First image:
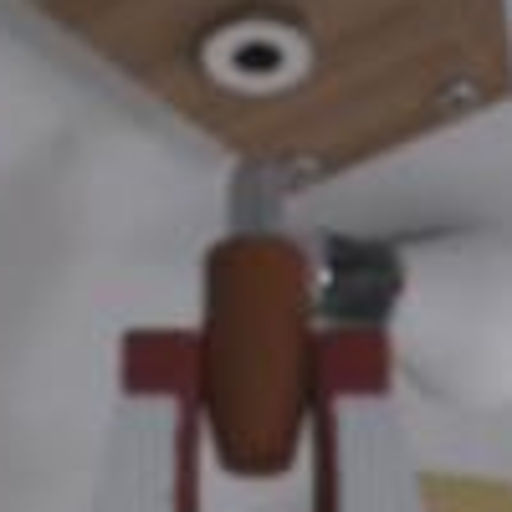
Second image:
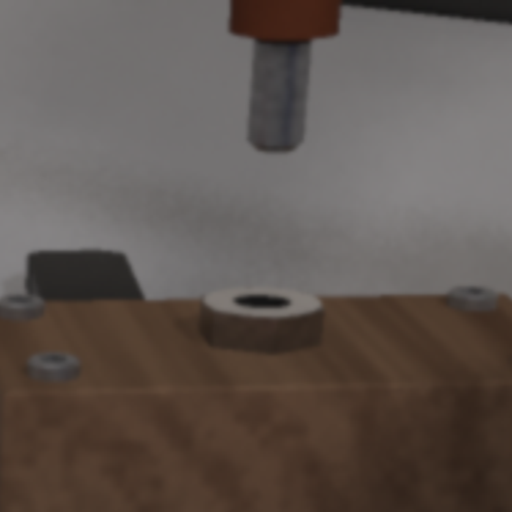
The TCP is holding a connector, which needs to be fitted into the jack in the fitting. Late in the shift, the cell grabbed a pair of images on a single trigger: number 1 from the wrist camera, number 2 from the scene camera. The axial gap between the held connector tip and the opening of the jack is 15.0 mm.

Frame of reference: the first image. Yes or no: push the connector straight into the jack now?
Yes. It's lined up and straight, so guide it straight in.
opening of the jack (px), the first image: [257, 58]
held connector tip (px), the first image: [256, 169]
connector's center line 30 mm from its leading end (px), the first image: [256, 443]
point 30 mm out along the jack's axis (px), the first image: [257, 296]
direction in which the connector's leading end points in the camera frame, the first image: [0.00, -0.79, 0.62]
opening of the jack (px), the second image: [262, 301]
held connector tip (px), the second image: [274, 149]
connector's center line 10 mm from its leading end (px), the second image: [282, 42]
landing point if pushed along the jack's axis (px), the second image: [262, 301]
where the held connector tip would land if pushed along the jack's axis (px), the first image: [256, 58]
